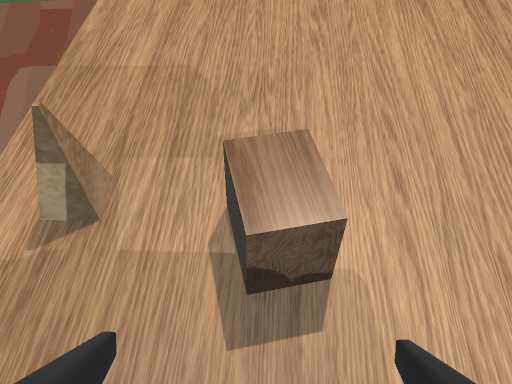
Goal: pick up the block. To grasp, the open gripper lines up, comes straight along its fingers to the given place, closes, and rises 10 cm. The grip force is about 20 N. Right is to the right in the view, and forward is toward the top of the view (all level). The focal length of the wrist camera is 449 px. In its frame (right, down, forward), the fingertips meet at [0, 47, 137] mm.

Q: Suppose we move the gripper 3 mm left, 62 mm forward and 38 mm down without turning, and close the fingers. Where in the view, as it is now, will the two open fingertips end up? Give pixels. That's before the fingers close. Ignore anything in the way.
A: [156, 244] and [342, 249]

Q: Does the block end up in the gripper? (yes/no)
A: yes

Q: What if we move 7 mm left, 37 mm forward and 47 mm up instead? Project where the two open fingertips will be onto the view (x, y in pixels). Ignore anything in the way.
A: [81, 146] and [385, 154]

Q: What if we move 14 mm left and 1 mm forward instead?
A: [72, 339] and [350, 346]
